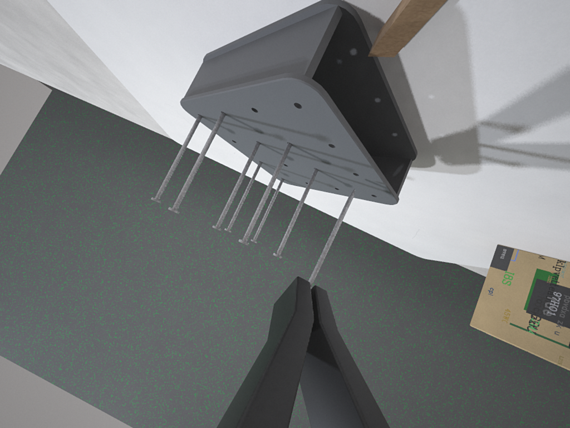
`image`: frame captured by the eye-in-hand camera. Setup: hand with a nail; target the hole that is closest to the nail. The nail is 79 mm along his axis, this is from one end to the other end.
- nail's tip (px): (354, 189)
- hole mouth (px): (356, 174)
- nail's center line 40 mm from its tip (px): (318, 265)
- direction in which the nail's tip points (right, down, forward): [0.45, -0.87, 0.18]
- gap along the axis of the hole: 6.6 mm
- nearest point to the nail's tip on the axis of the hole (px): (350, 186)
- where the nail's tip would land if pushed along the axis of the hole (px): (360, 176)
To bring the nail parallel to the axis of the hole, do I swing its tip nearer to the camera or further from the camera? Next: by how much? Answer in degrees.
nearer, 4.3°
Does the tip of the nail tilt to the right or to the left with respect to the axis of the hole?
right
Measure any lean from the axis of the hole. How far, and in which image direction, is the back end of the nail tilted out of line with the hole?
2.1° to the left
